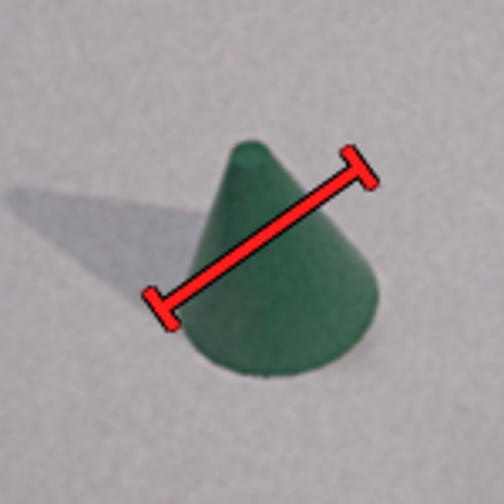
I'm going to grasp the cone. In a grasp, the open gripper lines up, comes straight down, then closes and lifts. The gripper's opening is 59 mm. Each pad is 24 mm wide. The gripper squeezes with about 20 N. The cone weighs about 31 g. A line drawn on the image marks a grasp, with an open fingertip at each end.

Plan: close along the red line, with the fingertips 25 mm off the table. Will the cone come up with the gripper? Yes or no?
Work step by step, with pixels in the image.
Open fingertips: [161, 309] and [359, 167]
Way in: clear.
The fingers overlap it by 23 mm from their tips.
Width at the pads: 27 mm
Once gripped, the pads press on it about 25° from head-on.
Weight: about 31 g
Center of mass: [271, 259], 1 mm horizontally from the middle of where it's gripped
The pads can hold that.
Answer: Yes
